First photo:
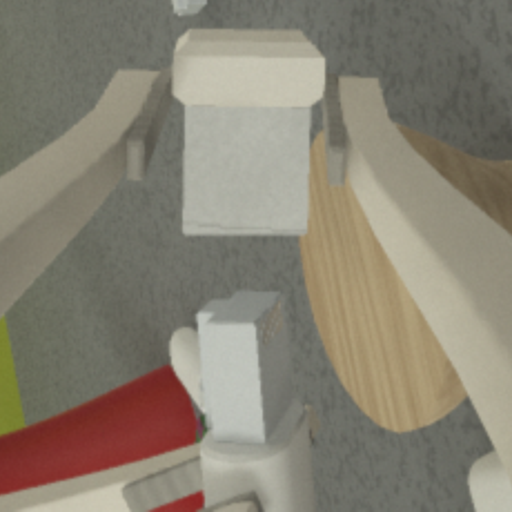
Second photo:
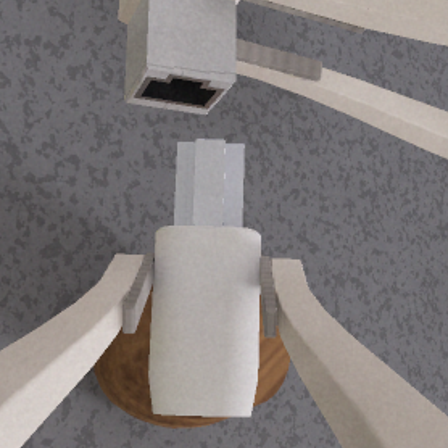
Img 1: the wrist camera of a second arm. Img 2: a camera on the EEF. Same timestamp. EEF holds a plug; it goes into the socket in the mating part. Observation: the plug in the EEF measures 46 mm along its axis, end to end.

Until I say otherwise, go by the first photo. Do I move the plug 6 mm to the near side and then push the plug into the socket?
No. That move goes the wrong way. Tilt the plug's rear end 6° left, pivoting on its tip. Roll it 21° clockwise, as seen from its rear end. Shift the plug 6 mm to the far side. Then push it straight in.
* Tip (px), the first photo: (245, 306)
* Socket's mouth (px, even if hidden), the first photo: (243, 218)
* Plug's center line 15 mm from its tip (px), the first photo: (254, 423)
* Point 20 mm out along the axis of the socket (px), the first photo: (240, 369)
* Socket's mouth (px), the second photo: (178, 93)
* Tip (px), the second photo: (211, 147)
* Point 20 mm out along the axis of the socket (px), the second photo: (176, 200)
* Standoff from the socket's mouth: 9 mm
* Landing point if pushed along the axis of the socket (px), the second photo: (211, 99)
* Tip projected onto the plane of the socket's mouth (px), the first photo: (246, 232)
